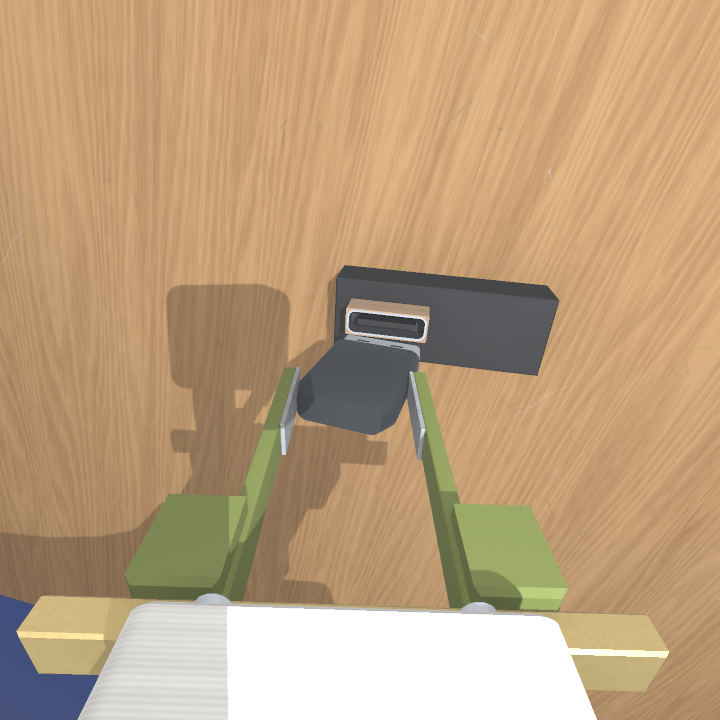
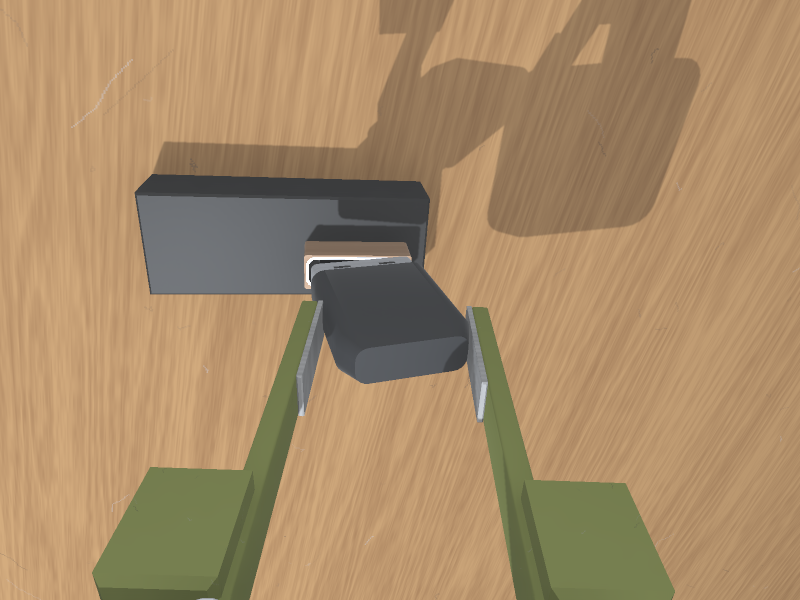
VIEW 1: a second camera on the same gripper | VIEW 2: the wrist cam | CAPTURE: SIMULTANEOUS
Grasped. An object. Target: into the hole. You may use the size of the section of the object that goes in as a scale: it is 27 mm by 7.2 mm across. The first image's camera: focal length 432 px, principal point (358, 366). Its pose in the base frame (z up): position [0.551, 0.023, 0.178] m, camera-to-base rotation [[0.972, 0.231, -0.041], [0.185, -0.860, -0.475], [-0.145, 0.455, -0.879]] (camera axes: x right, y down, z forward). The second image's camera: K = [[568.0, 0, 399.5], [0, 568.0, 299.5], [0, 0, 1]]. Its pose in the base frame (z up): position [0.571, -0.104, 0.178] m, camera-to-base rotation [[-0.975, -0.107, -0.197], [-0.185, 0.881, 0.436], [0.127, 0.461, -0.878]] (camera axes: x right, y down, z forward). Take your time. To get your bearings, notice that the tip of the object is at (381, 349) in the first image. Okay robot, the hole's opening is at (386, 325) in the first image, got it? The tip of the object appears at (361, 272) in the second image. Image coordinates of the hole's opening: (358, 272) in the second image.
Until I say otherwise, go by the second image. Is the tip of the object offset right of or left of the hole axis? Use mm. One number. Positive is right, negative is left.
1.0
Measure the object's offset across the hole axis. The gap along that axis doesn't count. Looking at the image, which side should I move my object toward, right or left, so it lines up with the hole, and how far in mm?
Left, 1.0 mm
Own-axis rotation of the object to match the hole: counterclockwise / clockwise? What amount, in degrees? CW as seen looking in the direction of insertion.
2 degrees clockwise
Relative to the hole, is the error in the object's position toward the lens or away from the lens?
Toward the lens
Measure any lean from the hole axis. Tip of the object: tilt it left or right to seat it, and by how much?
Right by 10°
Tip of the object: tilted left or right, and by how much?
Left by 10°
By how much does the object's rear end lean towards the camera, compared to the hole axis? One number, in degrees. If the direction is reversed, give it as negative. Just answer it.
-1
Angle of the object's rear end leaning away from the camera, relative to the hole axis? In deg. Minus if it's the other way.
1
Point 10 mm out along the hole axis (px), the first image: (383, 336)
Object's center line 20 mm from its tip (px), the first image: (364, 374)
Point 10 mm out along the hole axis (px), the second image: (360, 288)
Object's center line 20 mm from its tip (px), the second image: (381, 306)
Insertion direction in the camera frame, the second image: [-0.13, -0.46, 0.88]
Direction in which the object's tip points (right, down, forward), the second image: [-0.30, -0.45, 0.84]
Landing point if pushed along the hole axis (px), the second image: (359, 256)
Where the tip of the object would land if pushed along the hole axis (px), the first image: (384, 337)
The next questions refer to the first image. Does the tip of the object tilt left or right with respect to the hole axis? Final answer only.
Right
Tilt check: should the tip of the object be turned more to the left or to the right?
left
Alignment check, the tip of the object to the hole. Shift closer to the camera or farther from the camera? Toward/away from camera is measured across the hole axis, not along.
Closer
